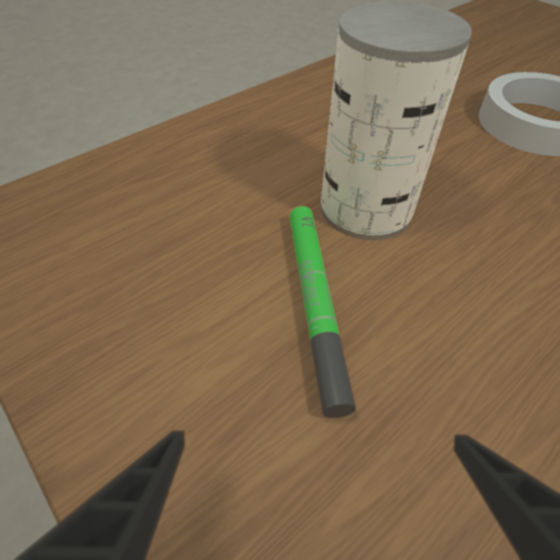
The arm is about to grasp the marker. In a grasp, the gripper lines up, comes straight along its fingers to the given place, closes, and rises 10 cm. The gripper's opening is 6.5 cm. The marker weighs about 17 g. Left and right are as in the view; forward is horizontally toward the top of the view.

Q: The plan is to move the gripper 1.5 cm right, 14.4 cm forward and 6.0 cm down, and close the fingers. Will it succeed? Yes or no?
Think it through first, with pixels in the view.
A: Open fingertips: (264, 221) and (379, 222)
Their height above the table: 4.1 cm
Way in: clear.
Between the pads: nothing. They close 3.1 cm to the side of it.
Answer: No
